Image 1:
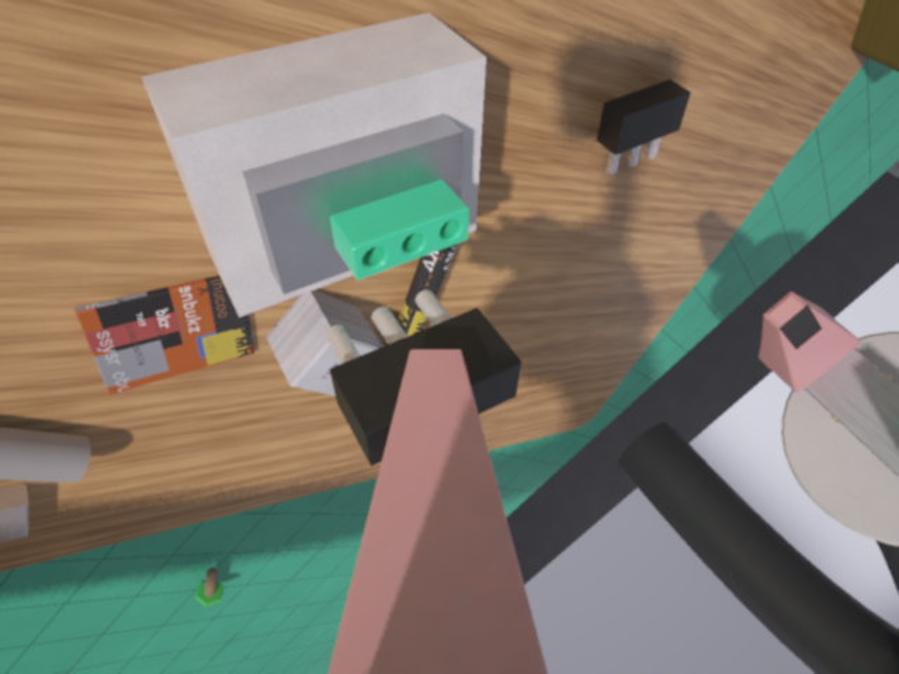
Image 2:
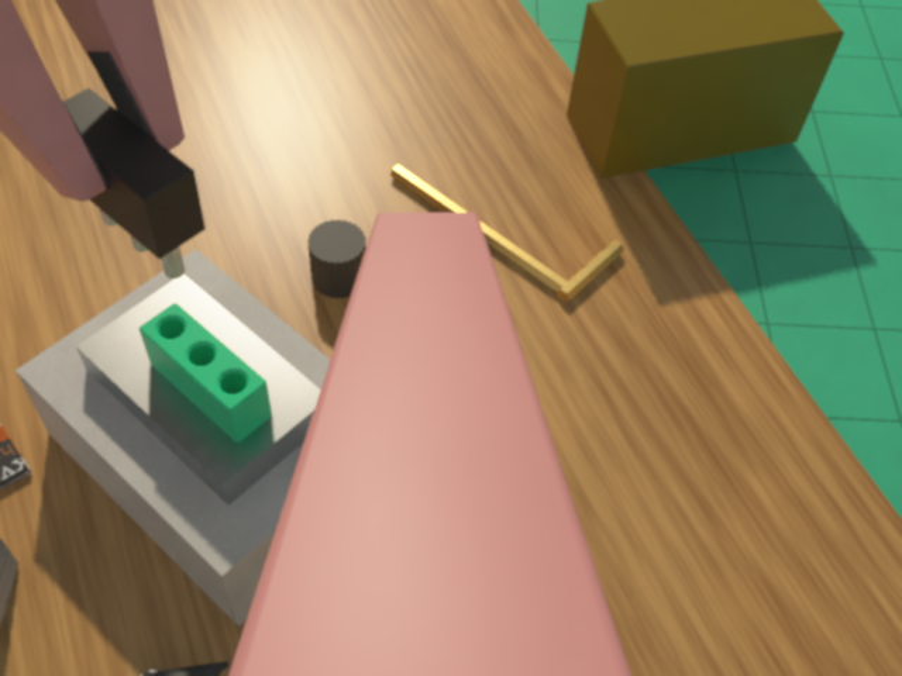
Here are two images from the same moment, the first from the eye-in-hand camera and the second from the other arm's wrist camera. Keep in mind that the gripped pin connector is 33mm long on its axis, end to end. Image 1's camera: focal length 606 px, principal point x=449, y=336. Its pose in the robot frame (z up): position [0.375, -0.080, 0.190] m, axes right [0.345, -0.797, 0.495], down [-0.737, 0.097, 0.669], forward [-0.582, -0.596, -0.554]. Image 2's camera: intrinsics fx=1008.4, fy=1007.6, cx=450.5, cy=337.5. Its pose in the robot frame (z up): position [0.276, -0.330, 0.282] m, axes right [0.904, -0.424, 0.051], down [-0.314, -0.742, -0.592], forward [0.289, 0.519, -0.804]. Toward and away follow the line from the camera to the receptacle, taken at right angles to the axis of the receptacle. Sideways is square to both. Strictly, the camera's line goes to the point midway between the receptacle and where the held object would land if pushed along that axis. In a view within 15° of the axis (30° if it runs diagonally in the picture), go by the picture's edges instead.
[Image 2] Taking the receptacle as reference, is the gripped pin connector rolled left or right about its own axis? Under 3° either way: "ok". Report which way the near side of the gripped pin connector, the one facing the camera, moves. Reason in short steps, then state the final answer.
Across its leading end, its midline runs from x=136, y=249 to x=150, y=240
Matched to the receptacle, that would run from x=136, y=249 to x=150, y=240
So it's rolled about 0°
Answer: ok

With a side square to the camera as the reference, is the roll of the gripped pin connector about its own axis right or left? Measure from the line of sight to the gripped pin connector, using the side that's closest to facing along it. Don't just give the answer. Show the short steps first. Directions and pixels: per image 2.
Across its leading end, its midline runs from x=136, y=249 to x=150, y=240
Square to the camera, that would run from x=134, y=246 to x=152, y=242
So it's rolled about 27° right
Answer: right

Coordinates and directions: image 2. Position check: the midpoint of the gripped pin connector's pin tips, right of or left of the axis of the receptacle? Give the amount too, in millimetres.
left, 6.5 mm

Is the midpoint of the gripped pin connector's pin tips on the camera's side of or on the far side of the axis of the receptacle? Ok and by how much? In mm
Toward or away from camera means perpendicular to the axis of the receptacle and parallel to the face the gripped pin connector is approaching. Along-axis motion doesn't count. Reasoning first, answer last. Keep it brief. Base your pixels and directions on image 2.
Image 2: leading end at x=143, y=244, receptacle at x=201, y=353
Image 1: leading end at x=380, y=314, receptacle at x=414, y=244
Let g be the gap along the axis, d the offset away from image 2's camera, and s the offset to the right in image 2
s ≈ -6.5 mm
In image 2 it looks 29.0 mm out along the axis: 0.6 g + 0.8 d + 0.02 s = 29.0
In image 1 it looks 8.1 mm out along the axis: 0.74 g - 0.54 d - 0.4 s = 8.1
Solving: g = 22.0 mm, d = 19.9 mm
Answer: far side, 19.9 mm

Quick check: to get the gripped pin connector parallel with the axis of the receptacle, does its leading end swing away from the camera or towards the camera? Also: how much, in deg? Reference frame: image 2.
0°

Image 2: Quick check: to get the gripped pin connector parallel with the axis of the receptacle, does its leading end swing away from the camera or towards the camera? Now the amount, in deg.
0°
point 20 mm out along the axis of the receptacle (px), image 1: x=449, y=289
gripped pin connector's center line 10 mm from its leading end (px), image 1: x=398, y=341
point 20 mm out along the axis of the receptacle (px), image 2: x=188, y=304
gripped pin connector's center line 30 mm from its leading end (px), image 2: x=118, y=152
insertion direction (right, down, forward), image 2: [-0.05, 0.59, 0.80]
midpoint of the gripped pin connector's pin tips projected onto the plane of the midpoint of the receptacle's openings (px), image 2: x=159, y=301
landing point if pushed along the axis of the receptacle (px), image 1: x=344, y=260
